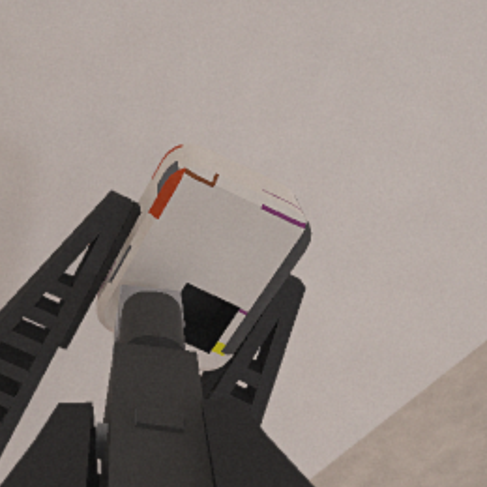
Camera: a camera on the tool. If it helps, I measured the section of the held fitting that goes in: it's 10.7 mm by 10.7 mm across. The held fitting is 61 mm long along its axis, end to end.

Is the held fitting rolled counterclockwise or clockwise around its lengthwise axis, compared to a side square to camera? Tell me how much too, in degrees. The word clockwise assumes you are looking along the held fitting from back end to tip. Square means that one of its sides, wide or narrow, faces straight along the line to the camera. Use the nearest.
Clockwise, 10 degrees
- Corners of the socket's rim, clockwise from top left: [186, 282], [241, 307], [209, 354], [156, 330]
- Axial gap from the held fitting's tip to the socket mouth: 0.44 cm
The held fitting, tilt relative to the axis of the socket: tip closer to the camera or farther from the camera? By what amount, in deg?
0 degrees
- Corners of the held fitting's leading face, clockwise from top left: [122, 284], [178, 290], [169, 339], [114, 333]
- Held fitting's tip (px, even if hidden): [146, 312]
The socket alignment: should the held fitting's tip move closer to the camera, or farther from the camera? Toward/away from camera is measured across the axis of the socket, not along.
Farther
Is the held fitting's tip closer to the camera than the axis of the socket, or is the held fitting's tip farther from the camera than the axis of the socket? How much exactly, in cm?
Closer, 0.46 cm
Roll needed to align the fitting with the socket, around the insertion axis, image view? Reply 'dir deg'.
cw 20
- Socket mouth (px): [198, 319]
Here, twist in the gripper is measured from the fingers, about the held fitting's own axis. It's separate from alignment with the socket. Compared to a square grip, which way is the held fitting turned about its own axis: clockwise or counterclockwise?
Clockwise
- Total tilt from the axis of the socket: 0 degrees
